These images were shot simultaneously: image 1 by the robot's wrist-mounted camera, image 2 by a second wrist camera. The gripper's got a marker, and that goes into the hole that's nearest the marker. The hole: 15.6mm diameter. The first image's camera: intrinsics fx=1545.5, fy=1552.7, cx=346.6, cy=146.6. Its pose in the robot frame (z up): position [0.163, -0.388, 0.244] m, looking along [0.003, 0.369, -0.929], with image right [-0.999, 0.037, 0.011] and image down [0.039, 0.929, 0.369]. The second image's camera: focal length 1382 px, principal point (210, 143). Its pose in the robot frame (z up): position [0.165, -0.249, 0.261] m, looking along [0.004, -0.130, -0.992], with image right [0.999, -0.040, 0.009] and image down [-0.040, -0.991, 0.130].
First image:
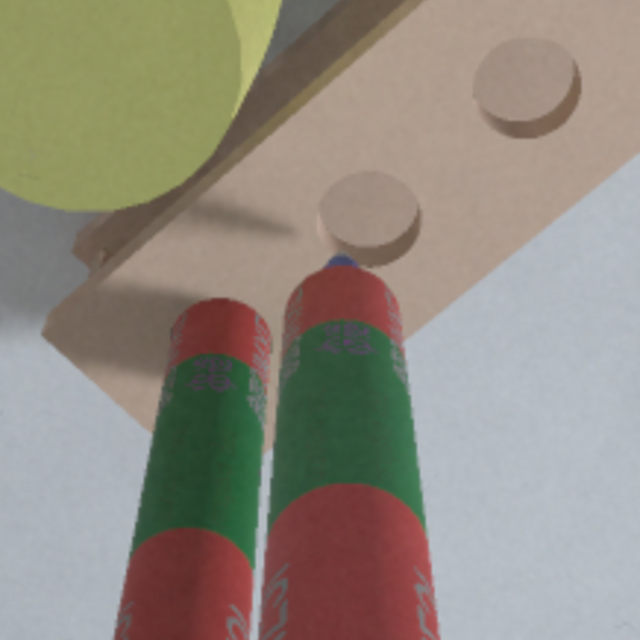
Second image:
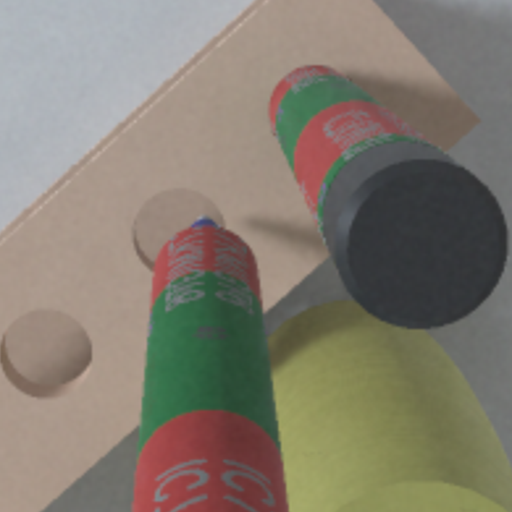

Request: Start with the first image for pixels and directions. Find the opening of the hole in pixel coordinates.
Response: (369, 220)
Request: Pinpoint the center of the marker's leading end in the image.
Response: (340, 255)
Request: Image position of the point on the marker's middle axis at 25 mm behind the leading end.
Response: (342, 317)
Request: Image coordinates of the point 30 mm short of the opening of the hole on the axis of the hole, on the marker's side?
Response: (374, 316)
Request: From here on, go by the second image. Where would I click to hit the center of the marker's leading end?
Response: (204, 219)
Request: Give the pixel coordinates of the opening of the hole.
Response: (179, 234)
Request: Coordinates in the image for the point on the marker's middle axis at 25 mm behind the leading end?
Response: (205, 271)
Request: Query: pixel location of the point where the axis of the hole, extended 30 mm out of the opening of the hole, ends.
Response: (176, 274)
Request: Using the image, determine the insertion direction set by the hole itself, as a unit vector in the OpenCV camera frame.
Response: [-0.01, -0.13, 0.99]
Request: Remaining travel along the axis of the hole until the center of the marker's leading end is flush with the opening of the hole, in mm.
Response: 4.7 mm
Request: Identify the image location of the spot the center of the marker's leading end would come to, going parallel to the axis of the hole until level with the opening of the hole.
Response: (204, 213)
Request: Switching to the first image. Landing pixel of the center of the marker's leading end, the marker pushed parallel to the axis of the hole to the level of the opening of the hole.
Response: (340, 241)
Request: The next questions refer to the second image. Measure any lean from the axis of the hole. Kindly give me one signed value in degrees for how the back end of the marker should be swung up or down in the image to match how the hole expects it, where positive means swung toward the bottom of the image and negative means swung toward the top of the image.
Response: -7°
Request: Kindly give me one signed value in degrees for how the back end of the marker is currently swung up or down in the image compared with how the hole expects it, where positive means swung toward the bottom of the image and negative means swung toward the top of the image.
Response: +7°
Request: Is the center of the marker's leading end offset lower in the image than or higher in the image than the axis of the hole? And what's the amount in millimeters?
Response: 3.4 mm higher
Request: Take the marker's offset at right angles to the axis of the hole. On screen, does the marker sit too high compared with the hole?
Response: Yes
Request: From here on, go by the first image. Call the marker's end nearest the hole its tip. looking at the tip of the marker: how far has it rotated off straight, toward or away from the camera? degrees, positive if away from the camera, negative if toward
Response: +7°
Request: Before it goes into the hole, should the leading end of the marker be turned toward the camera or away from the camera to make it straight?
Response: toward
